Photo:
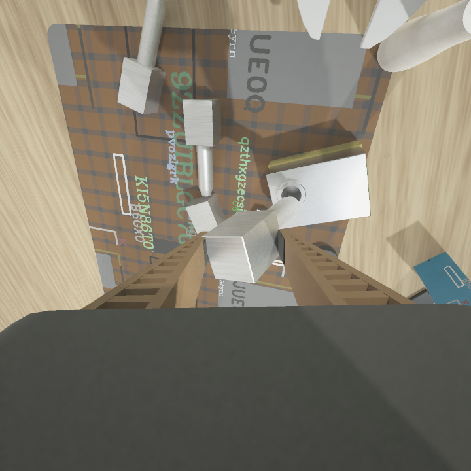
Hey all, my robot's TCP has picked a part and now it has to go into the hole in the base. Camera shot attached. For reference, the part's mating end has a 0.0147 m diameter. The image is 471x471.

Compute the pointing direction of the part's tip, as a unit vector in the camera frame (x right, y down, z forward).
[0.53, -0.42, 0.73]

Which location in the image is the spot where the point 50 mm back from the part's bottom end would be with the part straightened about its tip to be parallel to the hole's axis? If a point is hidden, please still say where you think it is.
(287, 232)

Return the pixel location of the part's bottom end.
(292, 202)

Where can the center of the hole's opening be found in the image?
(291, 195)

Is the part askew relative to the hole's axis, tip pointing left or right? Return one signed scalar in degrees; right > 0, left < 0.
18

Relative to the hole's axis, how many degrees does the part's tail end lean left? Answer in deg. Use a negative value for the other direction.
18

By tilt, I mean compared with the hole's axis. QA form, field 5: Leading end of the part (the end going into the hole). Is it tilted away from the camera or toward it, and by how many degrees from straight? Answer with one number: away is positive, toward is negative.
-3°

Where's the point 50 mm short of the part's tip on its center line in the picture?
(261, 229)

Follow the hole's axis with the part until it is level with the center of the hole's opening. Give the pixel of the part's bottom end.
(293, 194)

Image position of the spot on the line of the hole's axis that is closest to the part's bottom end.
(289, 203)
